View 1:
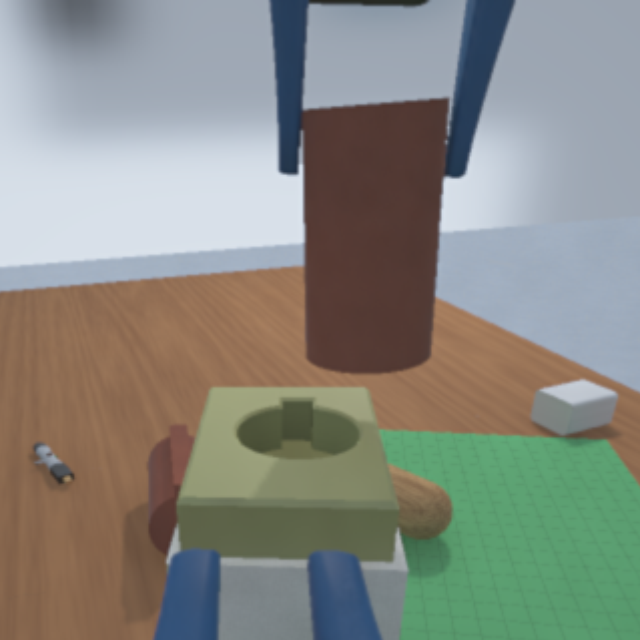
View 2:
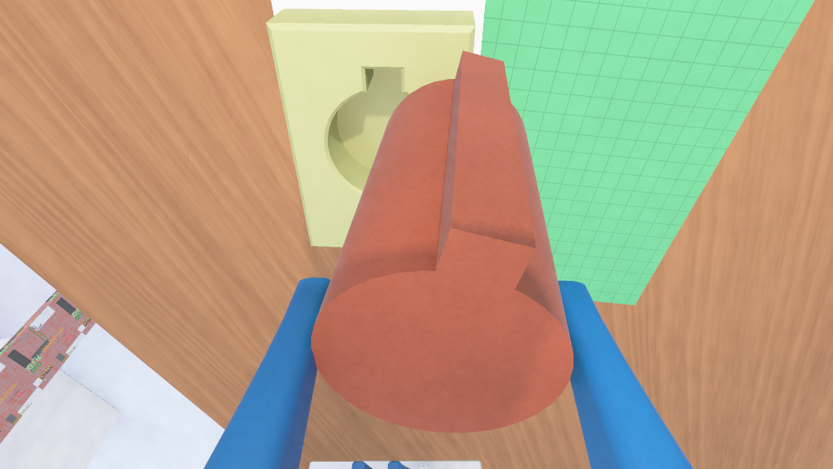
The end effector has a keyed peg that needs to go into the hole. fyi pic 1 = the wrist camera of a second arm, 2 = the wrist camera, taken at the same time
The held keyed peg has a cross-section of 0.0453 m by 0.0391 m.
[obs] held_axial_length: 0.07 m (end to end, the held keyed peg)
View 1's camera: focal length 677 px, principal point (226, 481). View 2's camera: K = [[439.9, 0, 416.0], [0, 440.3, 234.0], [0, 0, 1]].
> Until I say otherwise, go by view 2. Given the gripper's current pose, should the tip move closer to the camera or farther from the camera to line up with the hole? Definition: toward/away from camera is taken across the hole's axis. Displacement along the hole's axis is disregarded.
farther

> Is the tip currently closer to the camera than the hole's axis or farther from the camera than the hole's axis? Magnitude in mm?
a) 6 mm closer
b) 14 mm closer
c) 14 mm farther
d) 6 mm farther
b

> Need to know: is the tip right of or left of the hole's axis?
right

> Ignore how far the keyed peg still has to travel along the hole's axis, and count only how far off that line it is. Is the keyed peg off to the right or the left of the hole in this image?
The right

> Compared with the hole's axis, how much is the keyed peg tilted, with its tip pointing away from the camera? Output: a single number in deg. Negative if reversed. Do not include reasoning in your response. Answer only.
1

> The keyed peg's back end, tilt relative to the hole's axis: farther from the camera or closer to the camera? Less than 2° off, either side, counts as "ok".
ok

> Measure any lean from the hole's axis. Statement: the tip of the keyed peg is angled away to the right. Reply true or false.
true

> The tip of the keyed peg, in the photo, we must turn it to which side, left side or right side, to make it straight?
left

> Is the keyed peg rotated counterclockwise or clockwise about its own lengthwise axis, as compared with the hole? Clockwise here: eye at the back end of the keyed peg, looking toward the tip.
clockwise

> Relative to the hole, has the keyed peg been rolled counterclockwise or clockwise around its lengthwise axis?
clockwise
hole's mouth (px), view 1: (297, 429)
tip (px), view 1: (367, 353)
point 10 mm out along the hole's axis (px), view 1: (298, 400)
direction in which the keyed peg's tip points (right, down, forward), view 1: [0.07, 0.88, 0.47]
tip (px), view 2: (454, 150)
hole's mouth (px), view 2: (386, 149)
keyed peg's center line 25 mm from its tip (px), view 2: (450, 200)
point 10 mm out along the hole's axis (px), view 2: (383, 165)
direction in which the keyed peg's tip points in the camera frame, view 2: [0.10, -0.62, 0.78]
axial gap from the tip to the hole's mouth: 21 mm
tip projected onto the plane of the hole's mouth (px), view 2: (453, 117)
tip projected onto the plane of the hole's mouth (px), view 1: (362, 415)
